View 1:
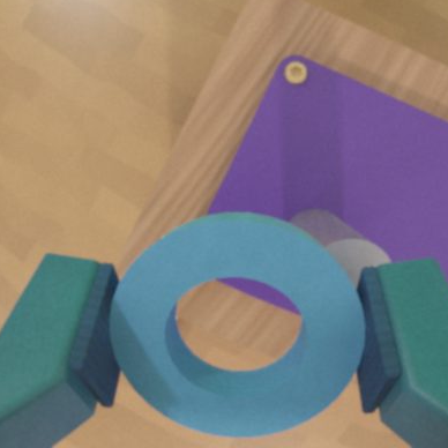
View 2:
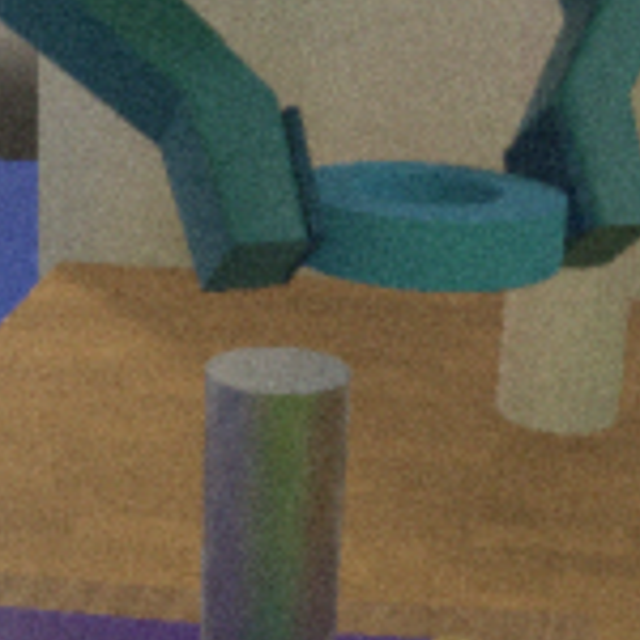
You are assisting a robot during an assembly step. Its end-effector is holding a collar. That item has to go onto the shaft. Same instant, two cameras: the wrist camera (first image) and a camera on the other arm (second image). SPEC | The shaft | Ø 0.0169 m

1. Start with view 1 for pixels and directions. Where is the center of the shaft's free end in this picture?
(348,284)
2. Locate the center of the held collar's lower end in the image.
(238,319)
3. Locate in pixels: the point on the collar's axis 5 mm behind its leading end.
(236,332)
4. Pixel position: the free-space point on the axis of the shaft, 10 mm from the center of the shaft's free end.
(361,302)
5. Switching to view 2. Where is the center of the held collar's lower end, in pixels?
(423,255)
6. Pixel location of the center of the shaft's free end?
(278,369)
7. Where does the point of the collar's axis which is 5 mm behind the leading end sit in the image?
(426,214)
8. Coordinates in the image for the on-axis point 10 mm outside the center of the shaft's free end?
(282,286)
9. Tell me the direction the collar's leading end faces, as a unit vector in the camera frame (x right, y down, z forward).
[-0.04, 0.95, 0.32]
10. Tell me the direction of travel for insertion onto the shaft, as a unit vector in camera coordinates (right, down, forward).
[-0.04, 0.95, 0.32]
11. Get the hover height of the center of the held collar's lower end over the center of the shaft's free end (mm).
12.5 mm
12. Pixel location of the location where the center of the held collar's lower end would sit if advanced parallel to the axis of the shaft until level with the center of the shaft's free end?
(416,354)
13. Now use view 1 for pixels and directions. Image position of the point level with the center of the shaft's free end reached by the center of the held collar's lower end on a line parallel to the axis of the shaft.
(241,293)
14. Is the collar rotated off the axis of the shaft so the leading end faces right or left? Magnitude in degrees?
0°
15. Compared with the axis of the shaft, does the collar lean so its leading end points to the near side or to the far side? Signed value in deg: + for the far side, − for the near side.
0
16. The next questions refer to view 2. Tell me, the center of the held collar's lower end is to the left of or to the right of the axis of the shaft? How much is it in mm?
Right, 16.1 mm
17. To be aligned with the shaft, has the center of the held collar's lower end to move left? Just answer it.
Yes
